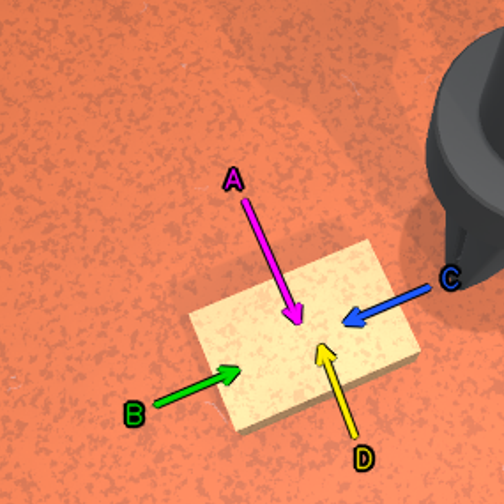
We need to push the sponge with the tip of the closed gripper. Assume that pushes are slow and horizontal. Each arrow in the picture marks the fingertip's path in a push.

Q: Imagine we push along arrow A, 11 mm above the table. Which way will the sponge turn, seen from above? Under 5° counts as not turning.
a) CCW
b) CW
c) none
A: c
